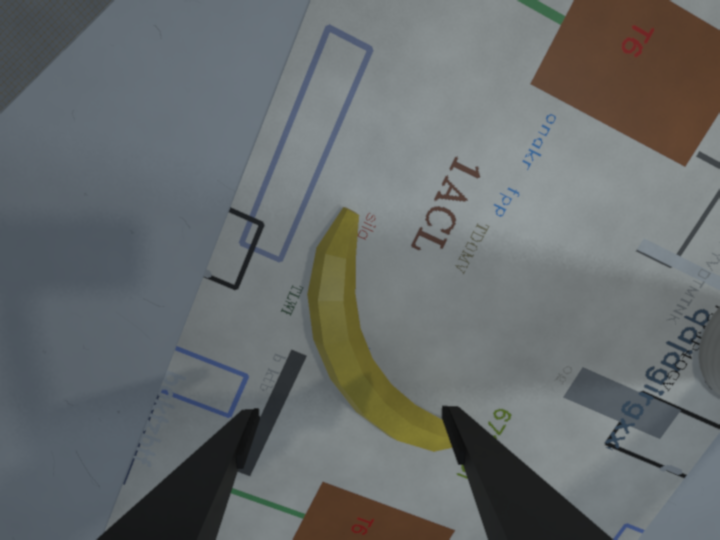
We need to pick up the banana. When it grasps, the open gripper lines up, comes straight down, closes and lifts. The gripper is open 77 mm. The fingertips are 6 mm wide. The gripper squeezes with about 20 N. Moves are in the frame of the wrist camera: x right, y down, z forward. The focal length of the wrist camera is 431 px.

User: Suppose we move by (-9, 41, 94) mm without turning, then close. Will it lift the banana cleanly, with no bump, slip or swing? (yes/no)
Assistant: no

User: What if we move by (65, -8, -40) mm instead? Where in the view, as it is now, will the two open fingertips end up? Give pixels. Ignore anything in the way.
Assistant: (427, 431) and (657, 427)

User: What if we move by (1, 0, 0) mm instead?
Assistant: (262, 413) and (444, 411)

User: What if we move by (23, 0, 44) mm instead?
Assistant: (322, 385) and (468, 383)

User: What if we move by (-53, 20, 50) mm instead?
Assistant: (183, 420) and (326, 417)

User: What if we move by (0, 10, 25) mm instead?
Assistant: (271, 417) and (431, 415)

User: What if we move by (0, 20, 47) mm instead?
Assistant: (280, 422) and (424, 420)

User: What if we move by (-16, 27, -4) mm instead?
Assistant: (219, 482) and (404, 479)

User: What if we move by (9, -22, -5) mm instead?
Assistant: (279, 365) and (466, 362)
